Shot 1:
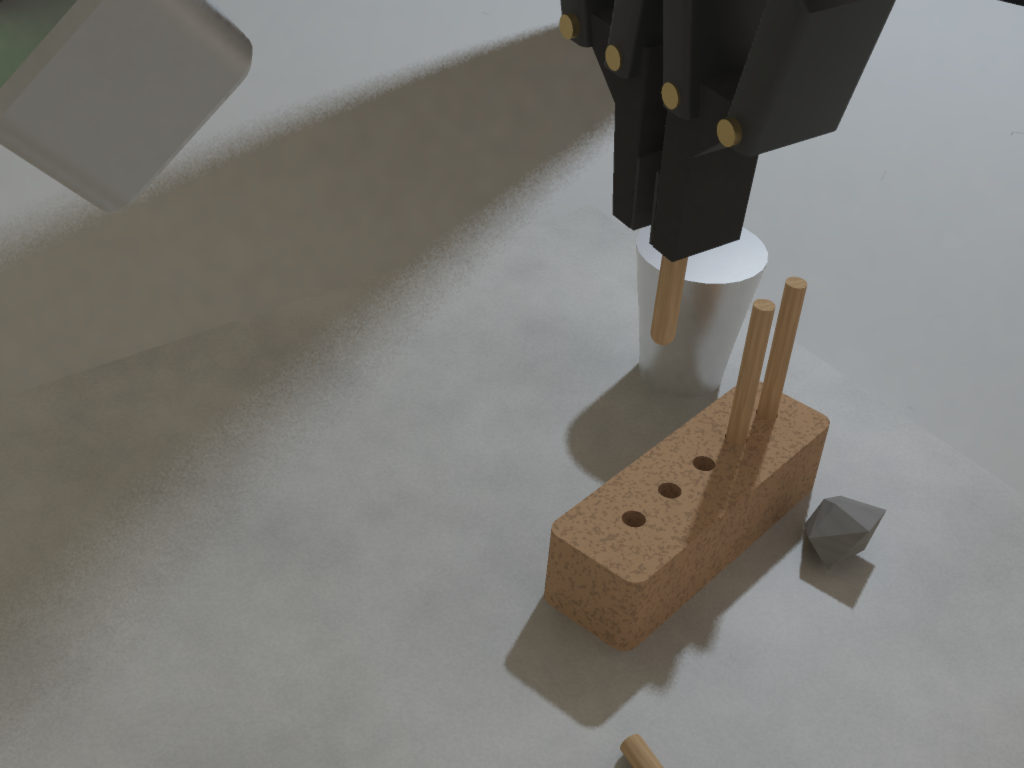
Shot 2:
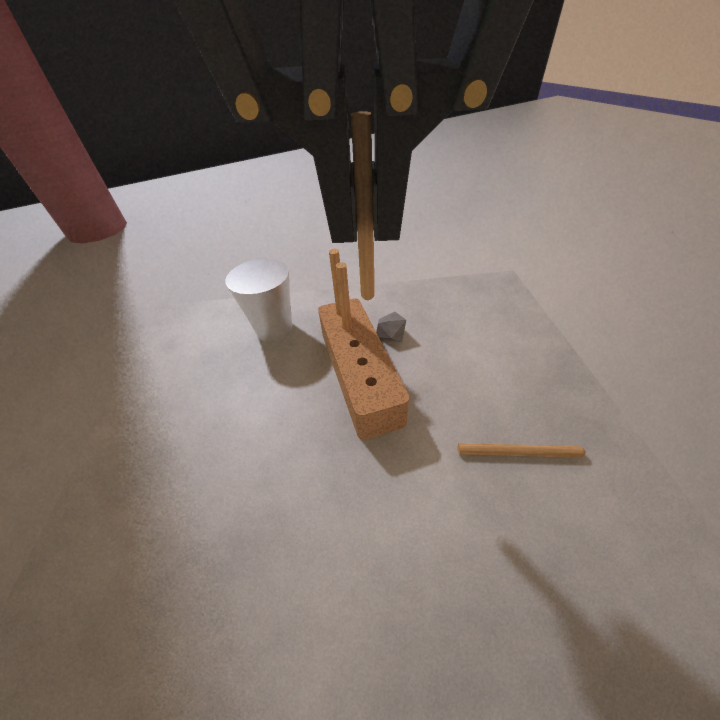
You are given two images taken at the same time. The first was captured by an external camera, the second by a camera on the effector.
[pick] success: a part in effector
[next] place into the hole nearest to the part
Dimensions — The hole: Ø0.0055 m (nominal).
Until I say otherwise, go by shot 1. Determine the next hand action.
It's lined up and straight, so push it straight in.
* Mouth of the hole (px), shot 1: (633, 518)
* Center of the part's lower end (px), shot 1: (661, 342)
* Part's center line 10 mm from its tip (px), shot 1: (667, 301)
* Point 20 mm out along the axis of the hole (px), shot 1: (644, 450)
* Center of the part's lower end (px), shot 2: (367, 298)
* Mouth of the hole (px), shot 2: (371, 381)
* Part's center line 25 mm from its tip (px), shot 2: (365, 233)
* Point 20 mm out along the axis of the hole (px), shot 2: (370, 352)
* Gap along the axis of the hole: 48.6 mm
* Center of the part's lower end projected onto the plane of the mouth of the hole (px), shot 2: (371, 381)
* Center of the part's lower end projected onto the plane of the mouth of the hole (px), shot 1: (633, 519)
